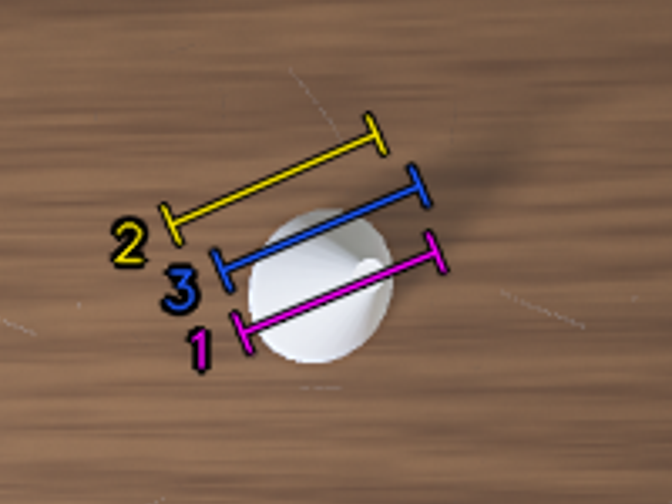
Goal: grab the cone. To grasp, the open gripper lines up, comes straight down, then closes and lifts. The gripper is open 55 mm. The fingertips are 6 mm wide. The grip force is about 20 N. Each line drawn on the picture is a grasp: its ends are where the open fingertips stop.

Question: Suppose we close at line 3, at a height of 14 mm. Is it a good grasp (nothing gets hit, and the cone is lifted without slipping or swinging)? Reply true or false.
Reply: false
